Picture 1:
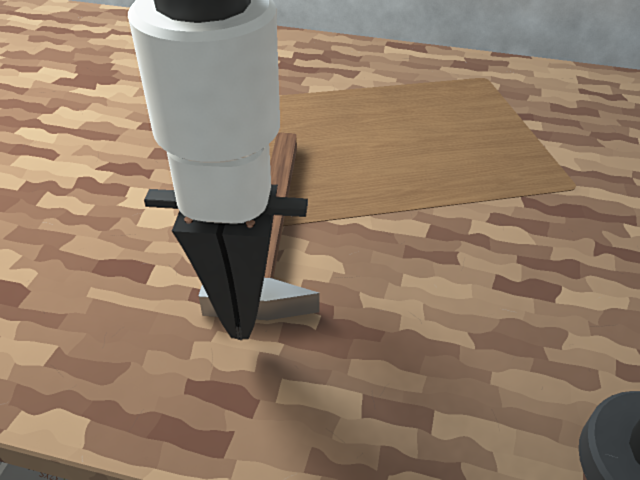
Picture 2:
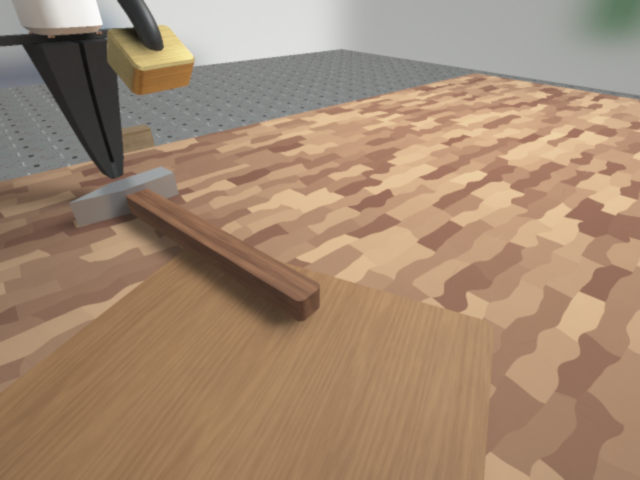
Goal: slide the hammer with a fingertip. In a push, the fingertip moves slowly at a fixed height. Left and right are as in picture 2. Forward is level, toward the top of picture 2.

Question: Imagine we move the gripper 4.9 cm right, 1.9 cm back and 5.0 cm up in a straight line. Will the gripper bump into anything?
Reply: No
